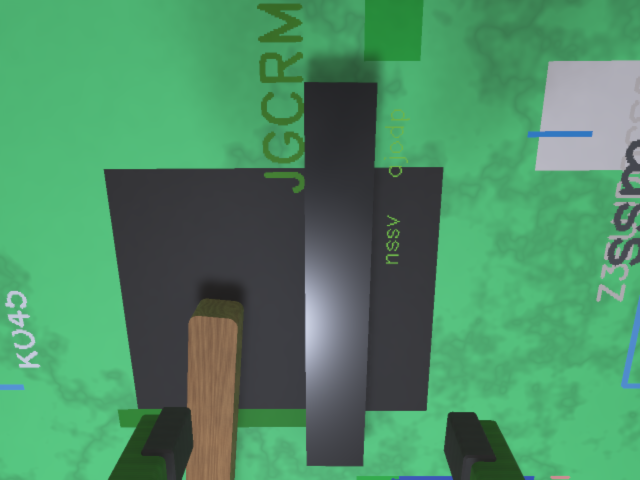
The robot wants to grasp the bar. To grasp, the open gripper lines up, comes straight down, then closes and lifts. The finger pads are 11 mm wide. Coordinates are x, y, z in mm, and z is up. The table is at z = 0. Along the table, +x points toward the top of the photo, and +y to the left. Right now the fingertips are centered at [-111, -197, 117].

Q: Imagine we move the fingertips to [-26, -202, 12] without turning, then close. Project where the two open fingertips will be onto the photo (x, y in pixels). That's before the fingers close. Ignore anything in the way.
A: [251, 93] and [414, 95]

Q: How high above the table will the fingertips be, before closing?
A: 12 mm

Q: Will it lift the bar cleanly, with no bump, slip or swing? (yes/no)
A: yes

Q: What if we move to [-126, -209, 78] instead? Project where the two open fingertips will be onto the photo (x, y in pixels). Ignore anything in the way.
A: [255, 389] and [449, 392]

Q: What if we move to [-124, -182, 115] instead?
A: [145, 458] and [387, 462]
